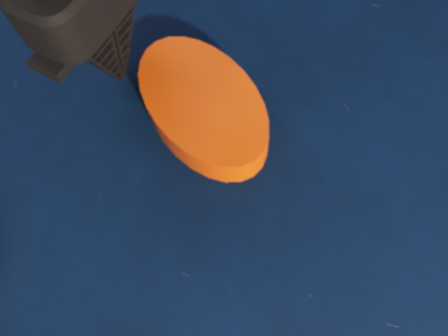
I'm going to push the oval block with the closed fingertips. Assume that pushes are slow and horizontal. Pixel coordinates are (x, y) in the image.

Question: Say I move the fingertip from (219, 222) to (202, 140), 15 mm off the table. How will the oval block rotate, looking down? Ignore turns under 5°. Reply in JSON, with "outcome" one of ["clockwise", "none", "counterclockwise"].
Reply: {"outcome": "none"}
